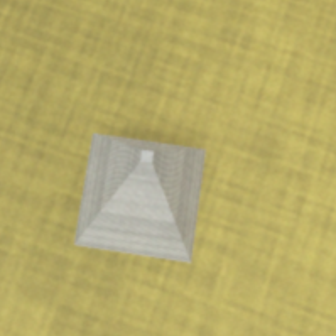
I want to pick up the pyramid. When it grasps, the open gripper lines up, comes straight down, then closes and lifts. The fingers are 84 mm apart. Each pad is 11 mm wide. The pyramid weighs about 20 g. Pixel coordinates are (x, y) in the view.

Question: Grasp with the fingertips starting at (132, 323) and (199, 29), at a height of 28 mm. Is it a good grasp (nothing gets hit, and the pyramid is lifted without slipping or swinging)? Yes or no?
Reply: Yes
